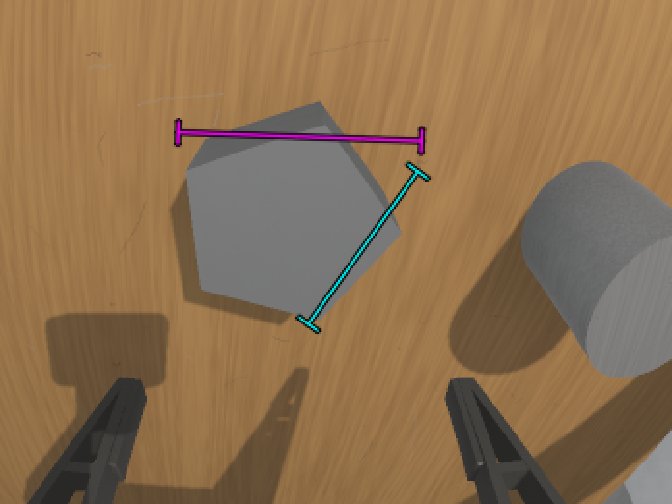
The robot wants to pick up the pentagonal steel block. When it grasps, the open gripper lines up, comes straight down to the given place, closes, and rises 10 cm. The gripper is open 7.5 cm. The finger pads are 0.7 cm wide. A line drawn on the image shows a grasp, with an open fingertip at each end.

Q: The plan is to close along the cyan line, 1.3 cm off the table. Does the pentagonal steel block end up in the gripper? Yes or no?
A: No
